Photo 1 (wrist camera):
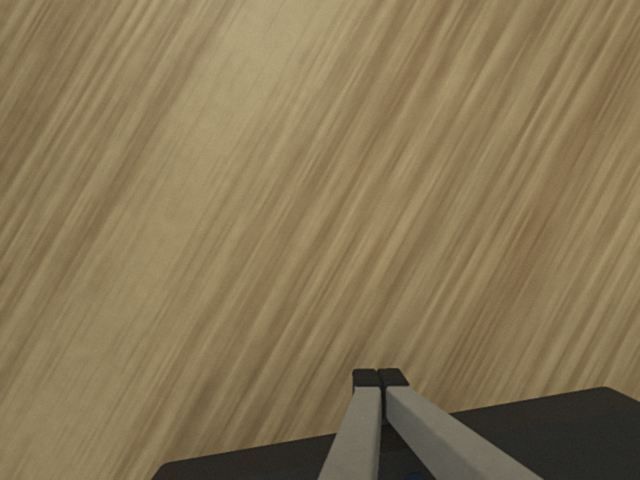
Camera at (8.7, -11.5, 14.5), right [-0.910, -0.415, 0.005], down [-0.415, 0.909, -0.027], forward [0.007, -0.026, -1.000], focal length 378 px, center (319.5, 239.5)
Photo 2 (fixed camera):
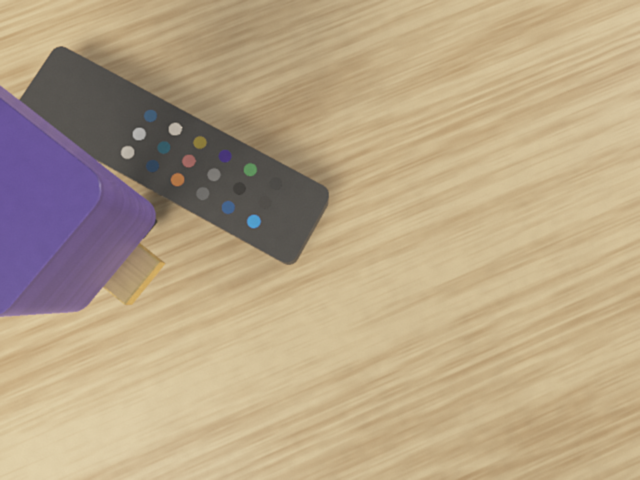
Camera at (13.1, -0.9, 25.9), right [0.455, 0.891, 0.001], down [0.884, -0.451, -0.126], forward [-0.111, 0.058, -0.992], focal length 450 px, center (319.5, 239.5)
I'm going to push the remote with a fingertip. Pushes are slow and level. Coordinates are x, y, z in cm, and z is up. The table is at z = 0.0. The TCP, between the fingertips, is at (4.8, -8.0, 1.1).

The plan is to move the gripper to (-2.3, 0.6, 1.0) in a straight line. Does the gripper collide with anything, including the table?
Yes
